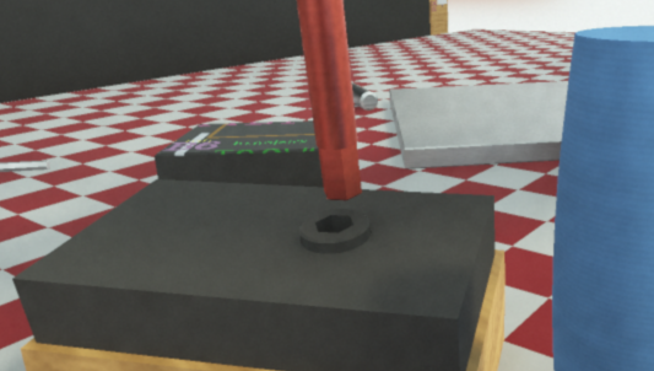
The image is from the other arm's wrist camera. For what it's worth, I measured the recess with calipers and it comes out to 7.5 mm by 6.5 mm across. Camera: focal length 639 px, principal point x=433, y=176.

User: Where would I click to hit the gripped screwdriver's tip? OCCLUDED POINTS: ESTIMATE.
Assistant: x=343, y=193

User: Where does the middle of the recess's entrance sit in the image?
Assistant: x=334, y=223

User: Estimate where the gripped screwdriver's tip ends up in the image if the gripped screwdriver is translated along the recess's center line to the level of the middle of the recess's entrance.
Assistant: x=345, y=216

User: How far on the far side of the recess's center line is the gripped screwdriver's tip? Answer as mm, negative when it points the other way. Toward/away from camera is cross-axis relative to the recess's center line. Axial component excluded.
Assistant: 2
